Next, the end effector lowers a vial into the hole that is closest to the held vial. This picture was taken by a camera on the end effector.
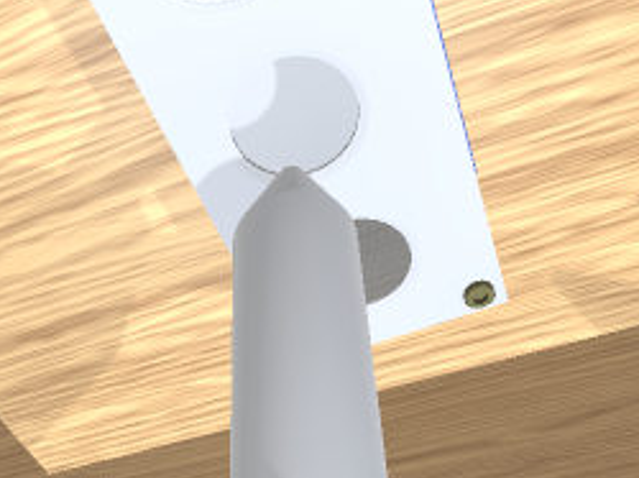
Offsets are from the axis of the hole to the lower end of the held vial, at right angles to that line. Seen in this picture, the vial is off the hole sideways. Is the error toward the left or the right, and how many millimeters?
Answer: Toward the left, 1.5 mm
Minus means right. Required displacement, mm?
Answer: -1.5 mm
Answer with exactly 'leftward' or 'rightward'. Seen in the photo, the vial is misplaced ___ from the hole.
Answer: leftward
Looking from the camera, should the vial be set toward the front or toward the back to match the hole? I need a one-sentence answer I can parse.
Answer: It should be set toward the front.
